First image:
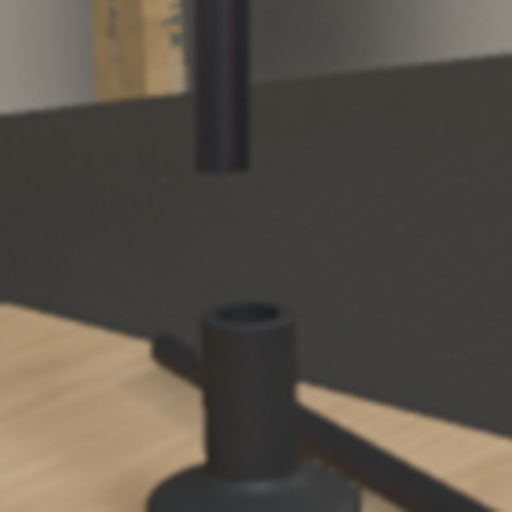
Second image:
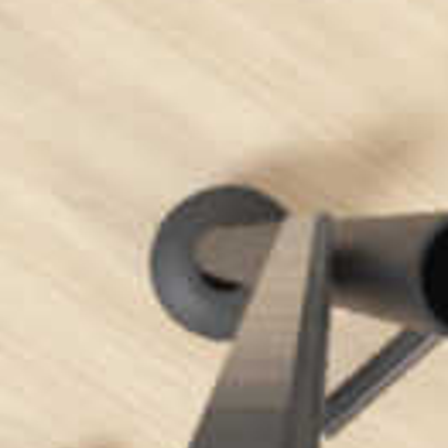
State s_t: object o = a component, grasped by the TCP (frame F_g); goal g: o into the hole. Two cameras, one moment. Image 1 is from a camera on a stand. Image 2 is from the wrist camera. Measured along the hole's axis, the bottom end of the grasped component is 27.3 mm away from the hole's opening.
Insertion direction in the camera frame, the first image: [0.06, 0.93, 0.37]
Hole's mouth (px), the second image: (224, 267)
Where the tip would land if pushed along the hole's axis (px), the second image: (224, 250)
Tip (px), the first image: (221, 171)
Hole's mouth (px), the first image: (247, 313)
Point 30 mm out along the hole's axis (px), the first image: (242, 156)
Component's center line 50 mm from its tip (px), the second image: (258, 255)
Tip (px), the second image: (220, 251)
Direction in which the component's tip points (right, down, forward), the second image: [-0.28, 0.04, 0.96]
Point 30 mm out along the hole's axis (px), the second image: (220, 271)
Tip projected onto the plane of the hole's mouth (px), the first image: (226, 313)

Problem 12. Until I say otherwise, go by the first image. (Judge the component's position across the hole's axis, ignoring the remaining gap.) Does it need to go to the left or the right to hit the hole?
right

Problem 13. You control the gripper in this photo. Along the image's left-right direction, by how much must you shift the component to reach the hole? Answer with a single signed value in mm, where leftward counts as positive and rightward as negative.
-3.9 mm
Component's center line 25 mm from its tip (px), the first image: (221, 31)

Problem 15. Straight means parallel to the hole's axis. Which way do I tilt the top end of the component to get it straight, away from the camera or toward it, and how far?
Toward the camera, 8.9 degrees

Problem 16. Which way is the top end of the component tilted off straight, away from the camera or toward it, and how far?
Away from the camera, 8.9 degrees

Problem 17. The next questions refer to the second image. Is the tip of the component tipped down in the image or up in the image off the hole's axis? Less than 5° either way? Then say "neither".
neither

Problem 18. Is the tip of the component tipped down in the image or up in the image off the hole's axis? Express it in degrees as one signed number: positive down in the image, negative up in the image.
0.1
